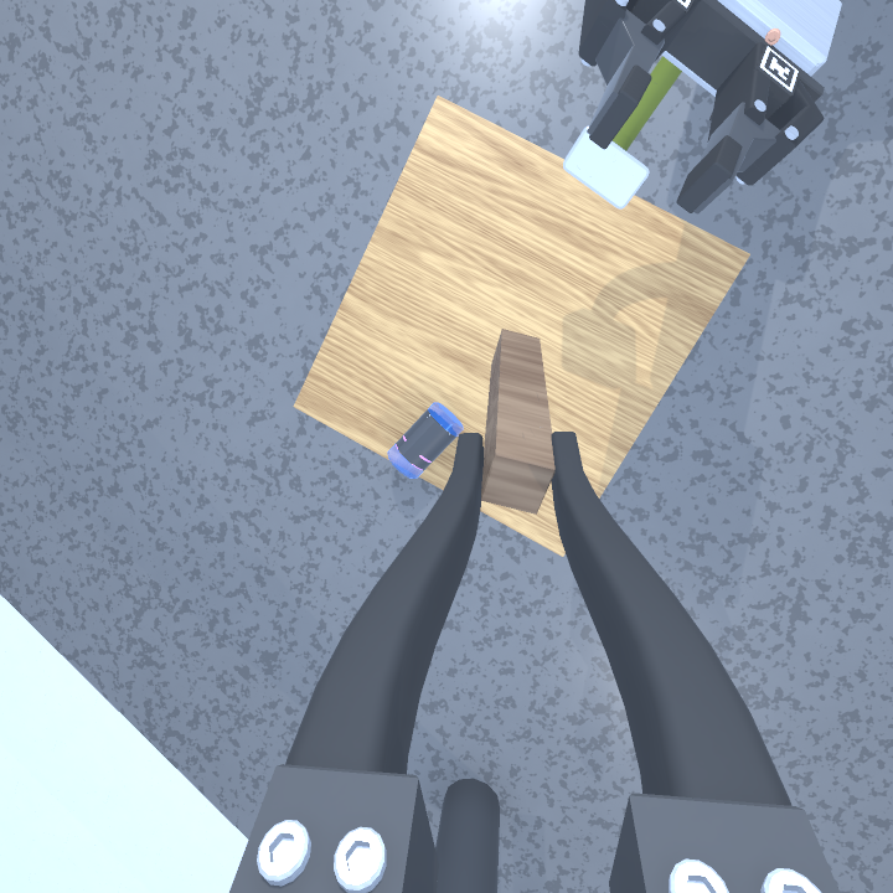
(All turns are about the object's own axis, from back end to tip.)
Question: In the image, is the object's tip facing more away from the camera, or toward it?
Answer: Away
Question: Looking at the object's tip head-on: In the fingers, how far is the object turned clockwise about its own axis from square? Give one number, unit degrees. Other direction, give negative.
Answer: -18
